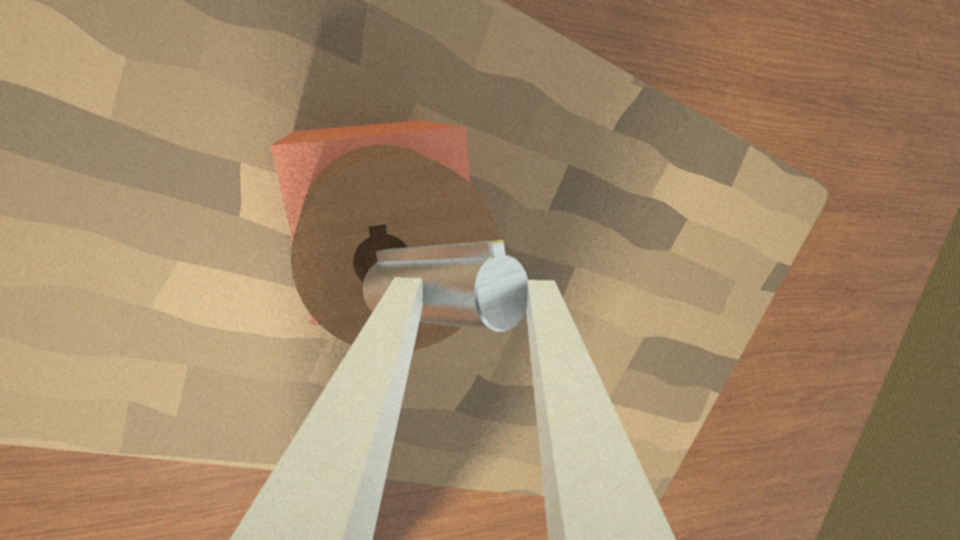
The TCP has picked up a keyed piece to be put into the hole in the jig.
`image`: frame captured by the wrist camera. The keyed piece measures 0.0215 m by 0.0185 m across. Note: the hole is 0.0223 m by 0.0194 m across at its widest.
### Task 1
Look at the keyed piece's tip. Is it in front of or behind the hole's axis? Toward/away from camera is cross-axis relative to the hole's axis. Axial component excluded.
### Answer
Behind
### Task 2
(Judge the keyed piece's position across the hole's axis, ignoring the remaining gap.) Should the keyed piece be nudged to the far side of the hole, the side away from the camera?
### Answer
No
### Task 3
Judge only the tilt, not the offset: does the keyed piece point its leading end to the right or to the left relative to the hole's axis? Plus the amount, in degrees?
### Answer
Left, 30°
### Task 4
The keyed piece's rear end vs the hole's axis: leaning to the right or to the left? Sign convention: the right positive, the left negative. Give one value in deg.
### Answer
+30
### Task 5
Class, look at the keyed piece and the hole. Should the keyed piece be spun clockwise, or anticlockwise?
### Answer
anticlockwise
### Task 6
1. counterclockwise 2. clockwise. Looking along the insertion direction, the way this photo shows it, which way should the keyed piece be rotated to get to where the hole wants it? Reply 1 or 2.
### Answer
1
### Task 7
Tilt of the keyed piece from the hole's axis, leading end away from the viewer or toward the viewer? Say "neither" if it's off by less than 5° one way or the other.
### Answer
Away
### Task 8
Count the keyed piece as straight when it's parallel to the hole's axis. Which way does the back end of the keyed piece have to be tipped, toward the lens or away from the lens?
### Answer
Away from the lens
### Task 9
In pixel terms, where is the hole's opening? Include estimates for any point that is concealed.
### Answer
(382, 261)
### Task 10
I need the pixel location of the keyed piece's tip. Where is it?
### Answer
(388, 288)
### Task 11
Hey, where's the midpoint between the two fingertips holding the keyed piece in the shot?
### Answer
(474, 289)
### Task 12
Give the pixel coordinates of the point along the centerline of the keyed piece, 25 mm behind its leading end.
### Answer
(436, 290)
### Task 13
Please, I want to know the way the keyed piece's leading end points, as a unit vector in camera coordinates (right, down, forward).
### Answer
[-0.68, 0.01, 0.73]
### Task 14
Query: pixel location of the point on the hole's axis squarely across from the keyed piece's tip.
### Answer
(386, 272)
